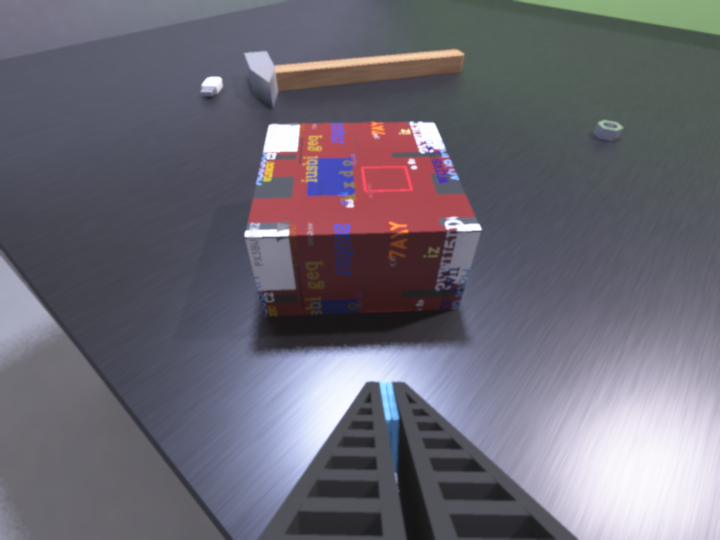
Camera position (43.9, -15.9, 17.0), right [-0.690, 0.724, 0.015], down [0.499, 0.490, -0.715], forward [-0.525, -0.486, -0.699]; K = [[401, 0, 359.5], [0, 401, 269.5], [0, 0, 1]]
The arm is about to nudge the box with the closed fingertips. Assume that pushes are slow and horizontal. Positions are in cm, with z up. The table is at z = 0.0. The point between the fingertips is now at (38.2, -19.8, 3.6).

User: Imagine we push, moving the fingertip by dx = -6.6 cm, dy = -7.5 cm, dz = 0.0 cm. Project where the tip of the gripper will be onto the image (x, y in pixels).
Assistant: (360, 228)

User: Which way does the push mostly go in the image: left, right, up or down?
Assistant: up

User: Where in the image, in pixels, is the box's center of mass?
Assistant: (357, 209)

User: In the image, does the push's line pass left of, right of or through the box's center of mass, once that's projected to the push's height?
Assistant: Through it

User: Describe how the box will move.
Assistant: It slides along with almost no turn.

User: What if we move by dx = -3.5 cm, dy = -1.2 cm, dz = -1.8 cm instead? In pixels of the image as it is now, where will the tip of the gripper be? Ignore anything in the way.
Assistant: (413, 353)

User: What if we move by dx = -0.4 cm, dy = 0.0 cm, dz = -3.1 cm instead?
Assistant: (387, 433)

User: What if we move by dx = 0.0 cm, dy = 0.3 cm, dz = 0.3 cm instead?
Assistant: (392, 406)

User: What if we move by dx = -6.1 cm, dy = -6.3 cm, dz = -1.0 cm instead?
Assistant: (370, 258)

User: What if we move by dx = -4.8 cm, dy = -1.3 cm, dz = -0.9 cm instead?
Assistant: (431, 324)

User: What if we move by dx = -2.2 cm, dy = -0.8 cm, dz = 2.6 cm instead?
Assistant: (413, 313)

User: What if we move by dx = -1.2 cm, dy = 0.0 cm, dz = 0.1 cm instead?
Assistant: (407, 380)
